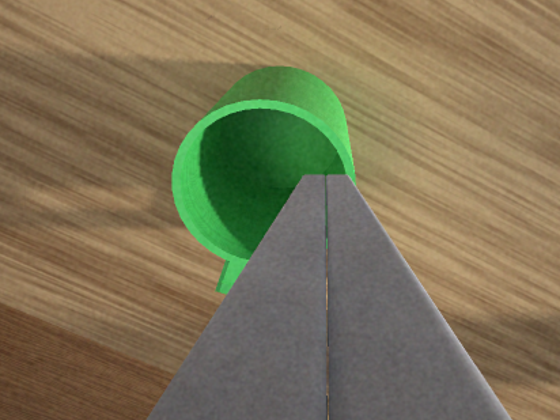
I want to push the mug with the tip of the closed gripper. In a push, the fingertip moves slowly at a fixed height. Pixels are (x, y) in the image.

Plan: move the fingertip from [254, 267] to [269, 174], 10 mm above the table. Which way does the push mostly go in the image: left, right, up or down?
up

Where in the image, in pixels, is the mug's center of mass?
[272, 161]

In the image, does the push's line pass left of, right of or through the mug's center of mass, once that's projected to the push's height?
Through it

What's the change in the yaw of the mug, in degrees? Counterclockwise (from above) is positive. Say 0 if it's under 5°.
0
